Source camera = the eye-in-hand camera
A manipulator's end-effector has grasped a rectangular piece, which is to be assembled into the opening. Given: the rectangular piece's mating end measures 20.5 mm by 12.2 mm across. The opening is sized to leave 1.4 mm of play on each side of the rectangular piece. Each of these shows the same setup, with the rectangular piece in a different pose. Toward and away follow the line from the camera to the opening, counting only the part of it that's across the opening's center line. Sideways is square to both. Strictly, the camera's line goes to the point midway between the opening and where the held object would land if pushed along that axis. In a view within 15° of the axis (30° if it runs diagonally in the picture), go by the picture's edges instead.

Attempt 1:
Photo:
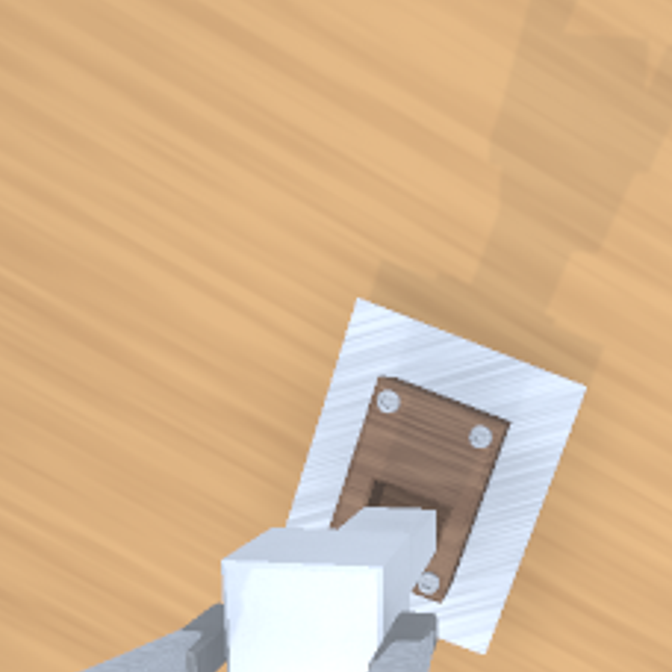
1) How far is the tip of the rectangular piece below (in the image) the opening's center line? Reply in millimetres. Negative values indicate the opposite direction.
1.9

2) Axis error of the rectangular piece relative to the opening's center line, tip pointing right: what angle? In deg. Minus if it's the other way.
-1

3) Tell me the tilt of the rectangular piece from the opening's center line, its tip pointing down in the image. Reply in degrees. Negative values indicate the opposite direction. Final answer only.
-2
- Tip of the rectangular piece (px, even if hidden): [400, 528]
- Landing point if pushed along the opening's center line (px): [405, 524]

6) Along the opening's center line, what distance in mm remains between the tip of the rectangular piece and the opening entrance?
Unclear from nearly end-on: roughly 0 to 13 mm. A side view would help.

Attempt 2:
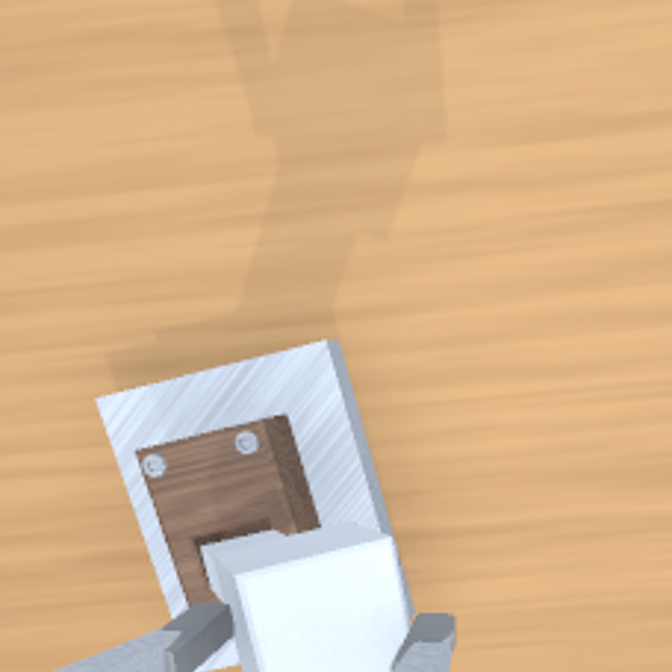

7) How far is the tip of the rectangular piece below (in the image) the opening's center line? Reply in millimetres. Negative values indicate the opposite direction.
-1.8

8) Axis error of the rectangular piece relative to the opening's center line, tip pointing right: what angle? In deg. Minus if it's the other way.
-28

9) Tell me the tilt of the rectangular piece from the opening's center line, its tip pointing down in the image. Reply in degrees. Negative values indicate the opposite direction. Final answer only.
4
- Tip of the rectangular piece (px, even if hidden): [242, 558]
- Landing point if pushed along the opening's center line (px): [257, 548]
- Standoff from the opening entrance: 13.3 mm

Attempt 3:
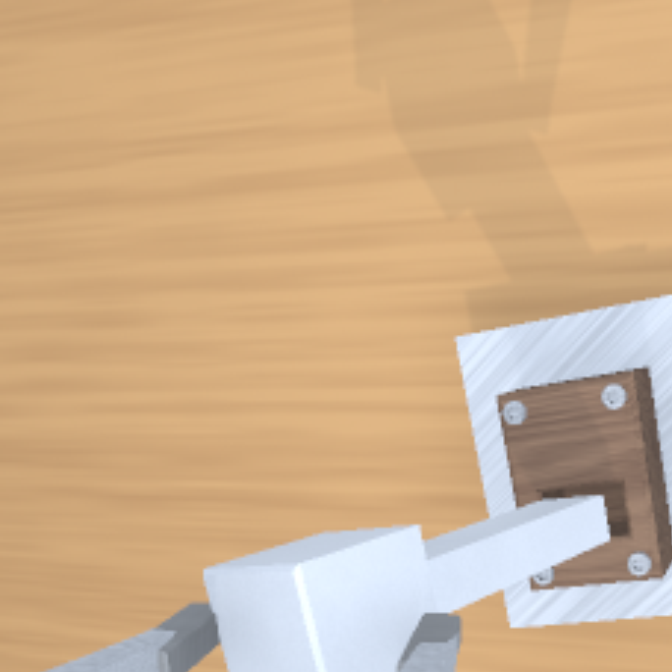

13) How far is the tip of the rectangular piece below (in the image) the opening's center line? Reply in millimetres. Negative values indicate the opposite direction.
-0.6

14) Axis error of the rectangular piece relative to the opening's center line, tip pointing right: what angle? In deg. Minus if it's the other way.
19

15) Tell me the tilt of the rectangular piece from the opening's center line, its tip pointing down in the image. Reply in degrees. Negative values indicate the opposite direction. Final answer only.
-2
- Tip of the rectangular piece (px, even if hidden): [576, 519]
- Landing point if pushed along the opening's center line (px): [584, 512]

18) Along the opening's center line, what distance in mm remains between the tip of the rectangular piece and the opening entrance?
Unclear at this size: roughly 0 to 15 mm. A closer look would help.

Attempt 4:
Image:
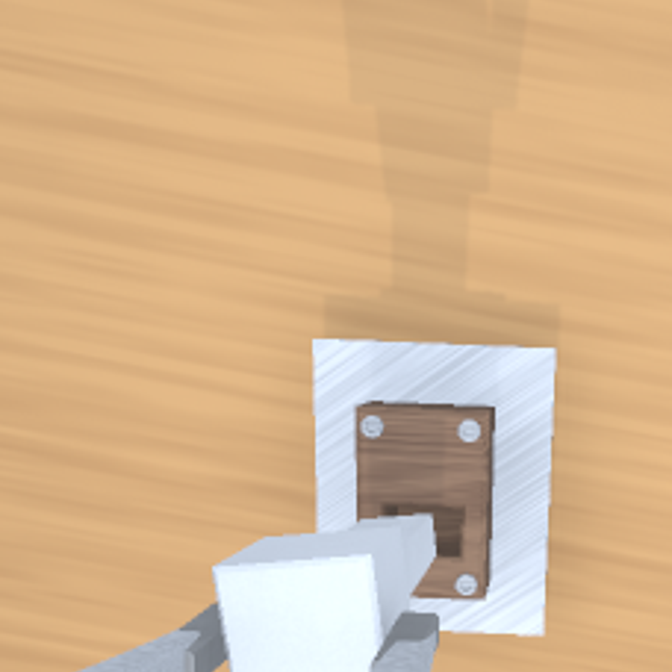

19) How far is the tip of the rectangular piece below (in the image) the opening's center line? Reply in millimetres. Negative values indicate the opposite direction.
-0.4

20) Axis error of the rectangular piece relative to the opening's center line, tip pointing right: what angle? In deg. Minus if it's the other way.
0

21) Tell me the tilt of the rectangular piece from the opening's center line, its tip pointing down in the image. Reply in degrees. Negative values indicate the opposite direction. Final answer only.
2
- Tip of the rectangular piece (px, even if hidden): [399, 536]
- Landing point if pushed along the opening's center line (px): [405, 530]

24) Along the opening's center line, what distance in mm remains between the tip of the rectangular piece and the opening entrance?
Unclear from nearly end-on: roughly 0 to 16 mm. A side view would help.

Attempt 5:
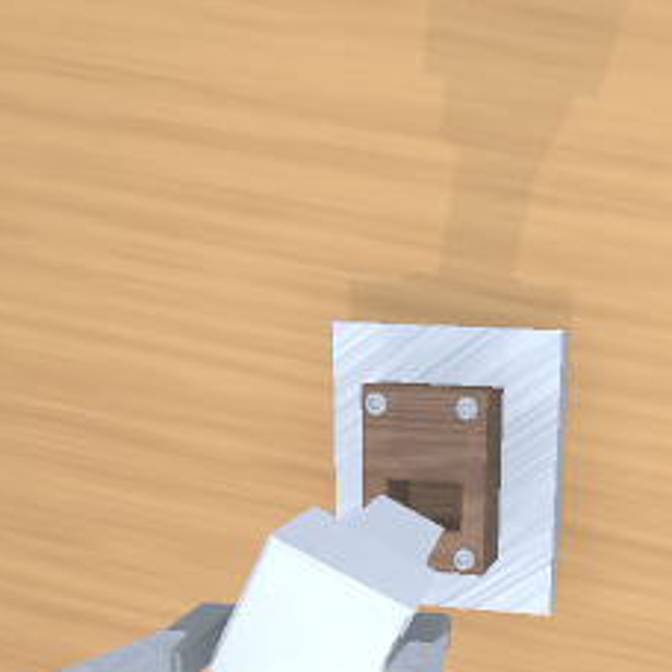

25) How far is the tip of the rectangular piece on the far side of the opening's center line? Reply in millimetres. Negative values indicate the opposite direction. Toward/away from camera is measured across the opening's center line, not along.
1.7

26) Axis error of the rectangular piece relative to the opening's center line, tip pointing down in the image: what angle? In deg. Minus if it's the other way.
-5

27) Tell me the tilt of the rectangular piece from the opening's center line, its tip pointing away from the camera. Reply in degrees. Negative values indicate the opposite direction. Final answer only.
6
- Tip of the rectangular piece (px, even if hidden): [403, 528]
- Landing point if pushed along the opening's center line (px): [423, 516]

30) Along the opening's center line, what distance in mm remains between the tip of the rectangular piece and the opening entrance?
Unclear at this size: roughly 0 to 27 mm. A closer look would help.

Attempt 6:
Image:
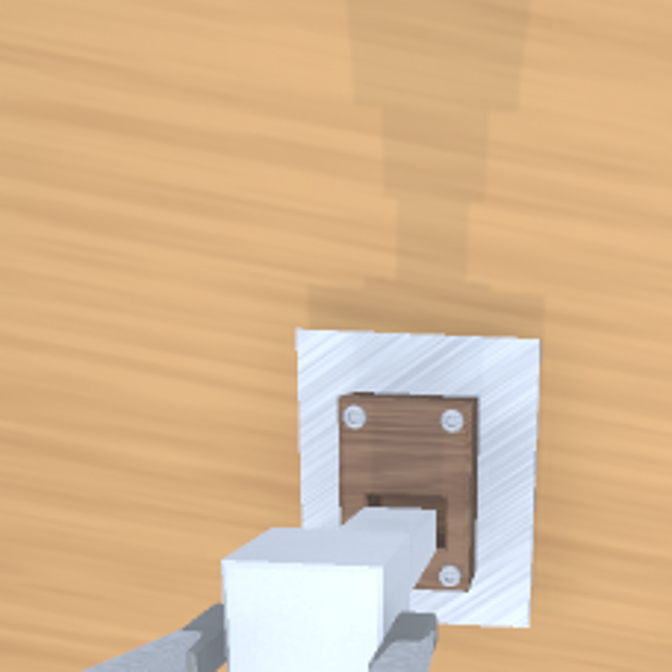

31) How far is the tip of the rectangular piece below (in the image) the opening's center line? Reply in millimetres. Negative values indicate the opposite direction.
0.0

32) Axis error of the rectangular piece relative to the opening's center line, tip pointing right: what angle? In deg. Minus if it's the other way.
0

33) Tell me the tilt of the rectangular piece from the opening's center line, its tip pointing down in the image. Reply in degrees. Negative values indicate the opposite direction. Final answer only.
0
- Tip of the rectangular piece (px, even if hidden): [400, 528]
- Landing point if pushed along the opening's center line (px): [406, 522]

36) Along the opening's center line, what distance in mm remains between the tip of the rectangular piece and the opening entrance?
Unclear from nearly end-on: roughly 0 to 15 mm. A side view would help.

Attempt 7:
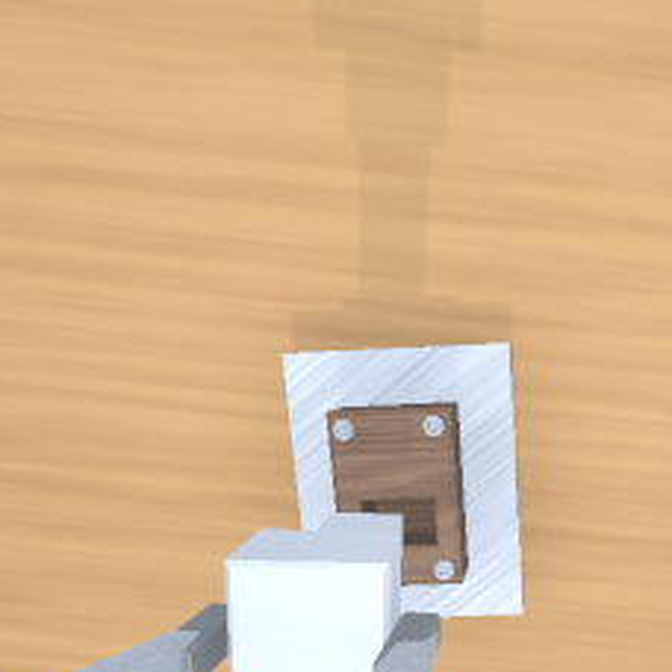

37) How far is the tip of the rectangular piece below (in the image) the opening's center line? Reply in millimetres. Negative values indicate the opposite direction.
-2.6

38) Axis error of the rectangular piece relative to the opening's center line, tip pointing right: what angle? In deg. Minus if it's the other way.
-5

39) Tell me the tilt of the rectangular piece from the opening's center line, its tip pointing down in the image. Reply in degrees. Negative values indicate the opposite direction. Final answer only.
1
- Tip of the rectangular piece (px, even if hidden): [366, 533]
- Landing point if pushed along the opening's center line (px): [383, 515]

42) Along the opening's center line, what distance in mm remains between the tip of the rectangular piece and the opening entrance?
Unclear from nearly end-on: roughly 5 to 36 mm. A side view would help.

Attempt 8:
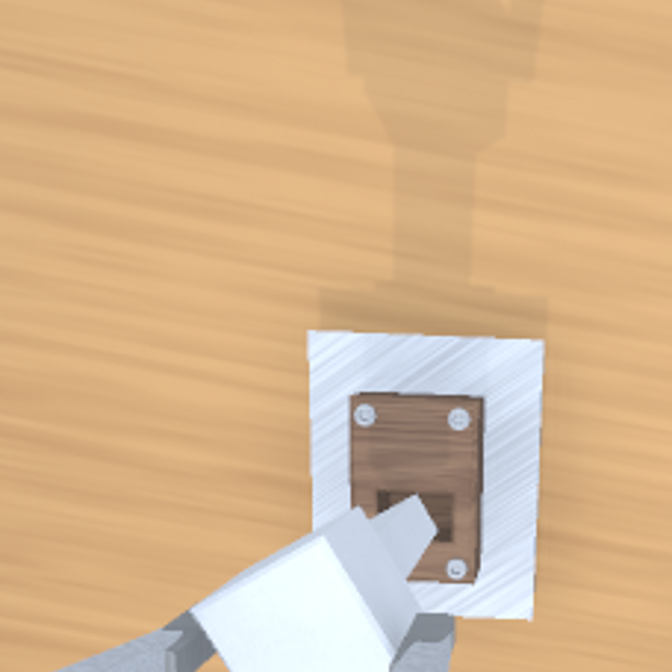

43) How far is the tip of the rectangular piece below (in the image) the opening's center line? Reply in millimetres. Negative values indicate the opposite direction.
-0.3

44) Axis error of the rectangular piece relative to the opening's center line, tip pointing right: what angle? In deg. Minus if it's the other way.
0

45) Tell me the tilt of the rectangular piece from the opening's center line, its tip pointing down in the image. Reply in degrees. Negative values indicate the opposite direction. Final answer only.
0
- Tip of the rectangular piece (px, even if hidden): [397, 528]
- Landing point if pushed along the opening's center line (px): [407, 516]

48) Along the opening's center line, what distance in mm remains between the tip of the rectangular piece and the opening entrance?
Unclear from nearly end-on: roughly 0 to 25 mm. A side view would help.
